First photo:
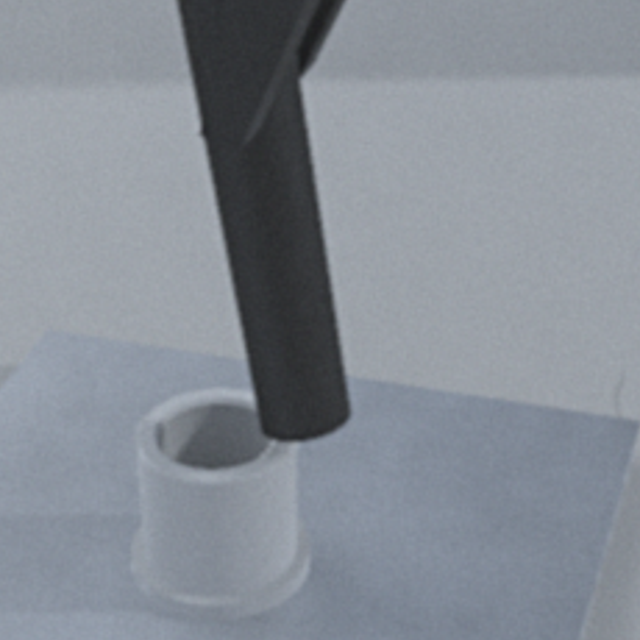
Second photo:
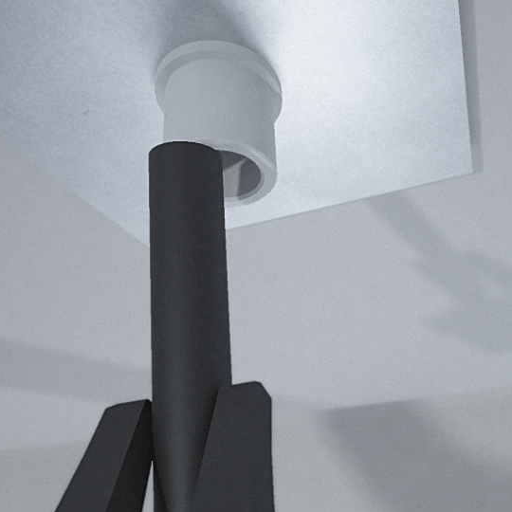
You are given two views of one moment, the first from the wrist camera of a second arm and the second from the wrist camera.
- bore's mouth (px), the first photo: (215, 432)
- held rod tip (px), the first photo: (305, 419)
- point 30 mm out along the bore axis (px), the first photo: (208, 227)
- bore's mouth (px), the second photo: (220, 177)
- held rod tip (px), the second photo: (186, 158)
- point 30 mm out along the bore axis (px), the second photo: (221, 318)
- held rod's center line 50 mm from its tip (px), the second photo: (195, 458)
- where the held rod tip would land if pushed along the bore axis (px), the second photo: (186, 137)
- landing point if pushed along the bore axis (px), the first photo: (305, 447)

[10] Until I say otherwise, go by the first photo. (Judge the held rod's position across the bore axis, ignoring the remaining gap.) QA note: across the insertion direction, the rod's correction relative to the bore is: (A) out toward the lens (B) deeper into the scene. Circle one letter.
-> B

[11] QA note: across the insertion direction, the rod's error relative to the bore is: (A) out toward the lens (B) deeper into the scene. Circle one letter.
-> A

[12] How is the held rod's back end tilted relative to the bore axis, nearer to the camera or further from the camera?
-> further

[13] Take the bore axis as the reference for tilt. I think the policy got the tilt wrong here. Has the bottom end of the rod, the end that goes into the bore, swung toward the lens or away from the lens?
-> toward

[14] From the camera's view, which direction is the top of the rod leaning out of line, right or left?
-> Left

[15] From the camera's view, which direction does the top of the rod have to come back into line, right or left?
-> Right
